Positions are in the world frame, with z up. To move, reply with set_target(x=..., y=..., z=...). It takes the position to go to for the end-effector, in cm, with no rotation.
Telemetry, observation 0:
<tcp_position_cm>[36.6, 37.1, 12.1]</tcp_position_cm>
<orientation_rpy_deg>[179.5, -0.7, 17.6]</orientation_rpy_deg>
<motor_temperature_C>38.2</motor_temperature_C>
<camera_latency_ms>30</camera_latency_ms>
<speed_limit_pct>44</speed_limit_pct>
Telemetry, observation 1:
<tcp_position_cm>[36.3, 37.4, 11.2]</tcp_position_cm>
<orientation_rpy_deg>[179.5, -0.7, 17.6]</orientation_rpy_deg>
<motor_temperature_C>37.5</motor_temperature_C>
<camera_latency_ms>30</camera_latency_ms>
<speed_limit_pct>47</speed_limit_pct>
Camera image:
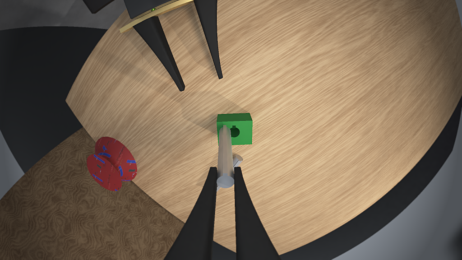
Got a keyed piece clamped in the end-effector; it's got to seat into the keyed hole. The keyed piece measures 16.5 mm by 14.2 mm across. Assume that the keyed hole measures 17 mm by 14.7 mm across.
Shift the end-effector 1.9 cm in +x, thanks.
set_target(x=38.2, y=37.4, z=11.2)
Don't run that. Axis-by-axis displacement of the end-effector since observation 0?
[-0.3, 0.3, -0.9]
